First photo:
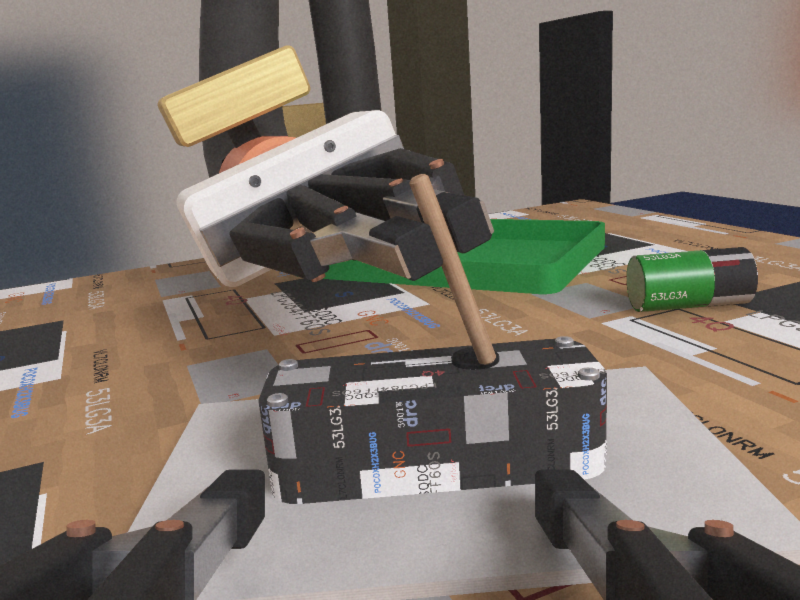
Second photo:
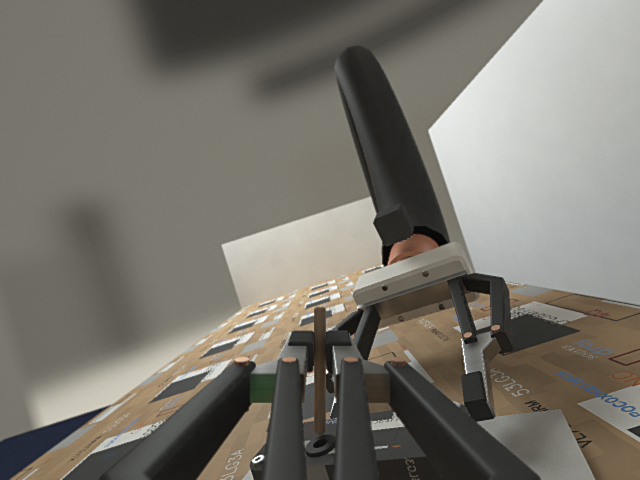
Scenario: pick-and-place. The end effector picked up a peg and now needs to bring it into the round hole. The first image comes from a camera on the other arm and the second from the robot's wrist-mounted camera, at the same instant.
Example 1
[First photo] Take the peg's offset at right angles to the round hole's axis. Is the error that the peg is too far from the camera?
No
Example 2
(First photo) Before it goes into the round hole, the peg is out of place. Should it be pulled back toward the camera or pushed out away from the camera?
Pushed out
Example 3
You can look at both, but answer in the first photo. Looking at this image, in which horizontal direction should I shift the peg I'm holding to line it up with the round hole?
To the left.
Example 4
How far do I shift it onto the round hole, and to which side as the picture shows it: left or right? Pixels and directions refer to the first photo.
3.6 mm to the left
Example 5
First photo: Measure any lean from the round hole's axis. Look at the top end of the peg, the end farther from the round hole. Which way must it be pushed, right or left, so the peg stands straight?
Right
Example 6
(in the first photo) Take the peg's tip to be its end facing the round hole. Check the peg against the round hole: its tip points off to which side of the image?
Right
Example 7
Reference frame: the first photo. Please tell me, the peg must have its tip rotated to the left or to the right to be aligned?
To the left.
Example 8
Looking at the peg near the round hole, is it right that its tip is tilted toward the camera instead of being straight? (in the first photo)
No
